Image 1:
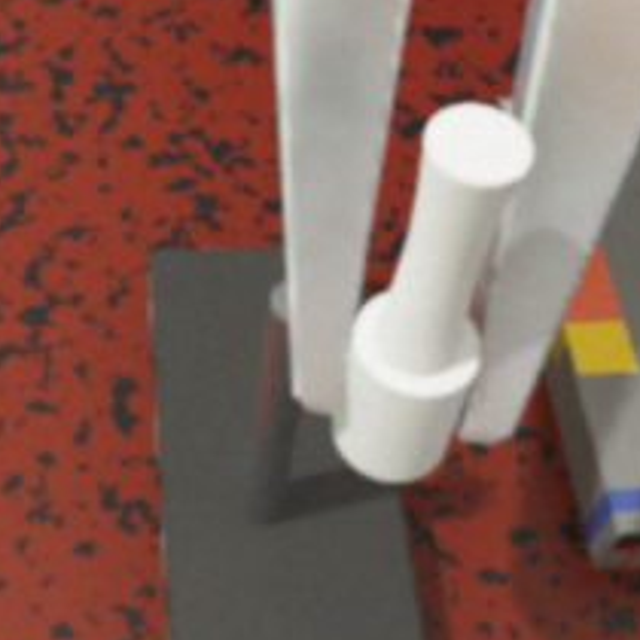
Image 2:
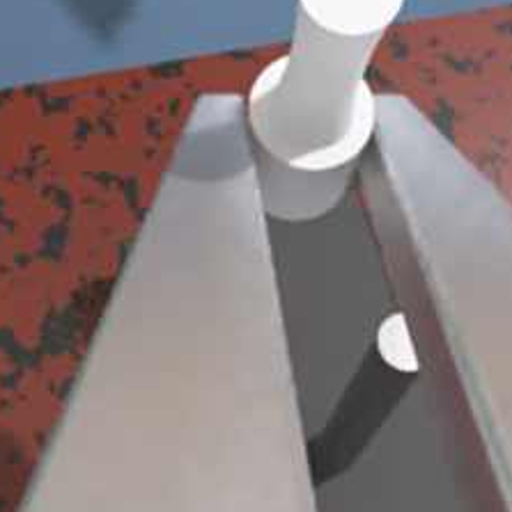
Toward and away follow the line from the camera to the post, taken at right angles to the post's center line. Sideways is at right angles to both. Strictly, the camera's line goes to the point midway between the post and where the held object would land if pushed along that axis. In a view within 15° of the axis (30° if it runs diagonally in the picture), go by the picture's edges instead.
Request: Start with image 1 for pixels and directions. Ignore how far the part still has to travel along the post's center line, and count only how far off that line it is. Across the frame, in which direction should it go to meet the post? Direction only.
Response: left
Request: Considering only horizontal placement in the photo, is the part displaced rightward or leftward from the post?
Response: It's displaced rightward.
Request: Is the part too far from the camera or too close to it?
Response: Too close to the camera, by 18.3 mm.
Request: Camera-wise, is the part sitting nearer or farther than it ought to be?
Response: nearer
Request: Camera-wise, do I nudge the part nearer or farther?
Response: farther
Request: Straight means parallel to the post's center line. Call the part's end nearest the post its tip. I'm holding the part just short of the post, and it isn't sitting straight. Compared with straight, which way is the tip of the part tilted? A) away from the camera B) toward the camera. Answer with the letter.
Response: B
